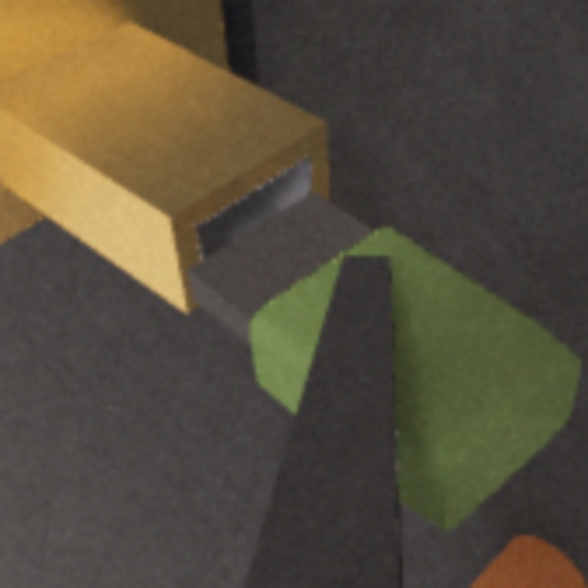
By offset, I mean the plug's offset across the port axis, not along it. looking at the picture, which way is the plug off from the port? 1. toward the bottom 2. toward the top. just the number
1
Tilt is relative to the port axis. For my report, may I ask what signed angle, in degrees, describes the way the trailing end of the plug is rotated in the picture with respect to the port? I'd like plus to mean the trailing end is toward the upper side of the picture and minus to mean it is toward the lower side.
-3.5°
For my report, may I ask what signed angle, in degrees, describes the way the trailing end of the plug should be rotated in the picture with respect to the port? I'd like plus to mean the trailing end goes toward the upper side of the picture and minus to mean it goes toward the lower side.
+3.5°
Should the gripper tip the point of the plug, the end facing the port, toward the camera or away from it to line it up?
Toward the camera
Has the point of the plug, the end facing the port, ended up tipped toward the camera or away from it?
Away from it
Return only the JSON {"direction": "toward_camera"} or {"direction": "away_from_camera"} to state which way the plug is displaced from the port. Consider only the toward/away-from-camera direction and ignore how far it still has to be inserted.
{"direction": "toward_camera"}
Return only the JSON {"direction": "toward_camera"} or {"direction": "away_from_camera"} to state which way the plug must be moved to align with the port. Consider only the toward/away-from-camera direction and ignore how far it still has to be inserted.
{"direction": "away_from_camera"}
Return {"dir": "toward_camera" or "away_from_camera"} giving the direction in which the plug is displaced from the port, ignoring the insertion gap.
{"dir": "toward_camera"}
